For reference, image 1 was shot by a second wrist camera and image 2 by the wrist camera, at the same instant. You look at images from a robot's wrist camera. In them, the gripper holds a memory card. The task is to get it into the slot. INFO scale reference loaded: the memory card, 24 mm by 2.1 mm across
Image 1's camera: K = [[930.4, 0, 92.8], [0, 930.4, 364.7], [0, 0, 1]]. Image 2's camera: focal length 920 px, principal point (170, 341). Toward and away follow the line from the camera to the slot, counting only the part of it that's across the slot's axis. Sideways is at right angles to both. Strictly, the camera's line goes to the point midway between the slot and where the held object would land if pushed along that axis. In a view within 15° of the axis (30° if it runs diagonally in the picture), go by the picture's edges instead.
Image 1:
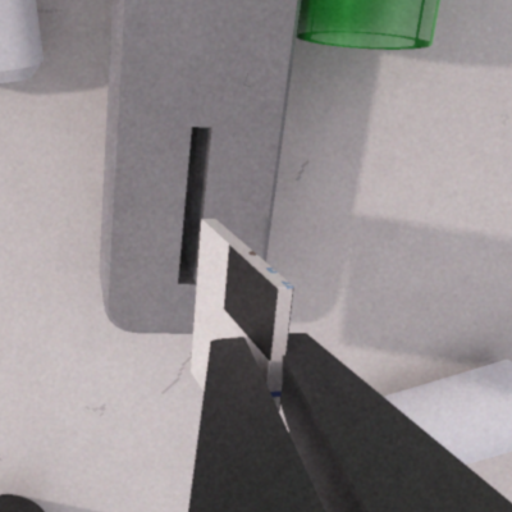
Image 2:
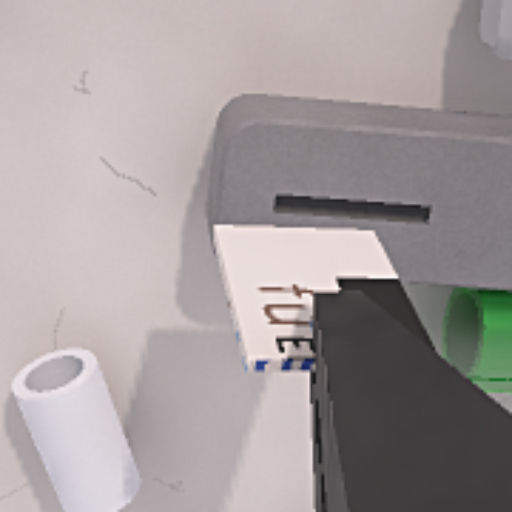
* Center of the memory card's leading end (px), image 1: (202, 297)
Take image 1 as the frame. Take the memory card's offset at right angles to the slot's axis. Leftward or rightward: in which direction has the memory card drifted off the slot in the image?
Leftward
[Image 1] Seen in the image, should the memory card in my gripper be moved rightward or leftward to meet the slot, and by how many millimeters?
Rightward, 4.1 mm
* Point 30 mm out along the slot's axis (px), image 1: (228, 281)
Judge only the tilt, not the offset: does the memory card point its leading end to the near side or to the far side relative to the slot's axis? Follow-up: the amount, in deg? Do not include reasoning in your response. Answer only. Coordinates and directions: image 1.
Far side, 1 degree
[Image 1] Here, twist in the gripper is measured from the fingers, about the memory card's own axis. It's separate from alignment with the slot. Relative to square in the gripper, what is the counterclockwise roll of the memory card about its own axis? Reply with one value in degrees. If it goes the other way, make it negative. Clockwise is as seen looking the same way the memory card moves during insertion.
-6
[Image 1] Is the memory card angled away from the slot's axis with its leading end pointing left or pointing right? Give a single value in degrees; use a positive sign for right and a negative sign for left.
-8
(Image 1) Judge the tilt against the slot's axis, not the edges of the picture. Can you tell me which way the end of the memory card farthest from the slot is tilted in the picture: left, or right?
Right
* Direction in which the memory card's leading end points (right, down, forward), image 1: [-0.16, -0.39, 0.91]
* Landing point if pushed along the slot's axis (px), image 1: (193, 274)
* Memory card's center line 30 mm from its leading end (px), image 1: (269, 377)
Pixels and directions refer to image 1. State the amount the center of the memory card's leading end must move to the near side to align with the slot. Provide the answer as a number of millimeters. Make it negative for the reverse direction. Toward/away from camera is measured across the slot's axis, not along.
10.0
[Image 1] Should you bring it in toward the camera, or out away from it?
In toward the camera
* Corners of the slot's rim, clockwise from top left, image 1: (191, 126), (212, 127), (196, 284), (177, 284)
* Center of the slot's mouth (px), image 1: (194, 208)
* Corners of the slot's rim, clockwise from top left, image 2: (275, 194), (431, 206), (427, 224), (272, 212)
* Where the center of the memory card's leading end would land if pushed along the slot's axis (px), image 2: (284, 209)
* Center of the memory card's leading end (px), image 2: (293, 233)
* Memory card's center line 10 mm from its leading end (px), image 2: (307, 269)
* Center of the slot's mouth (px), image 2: (352, 209)
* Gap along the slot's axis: 9.5 mm
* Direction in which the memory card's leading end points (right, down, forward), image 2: [-0.09, -0.60, 0.80]
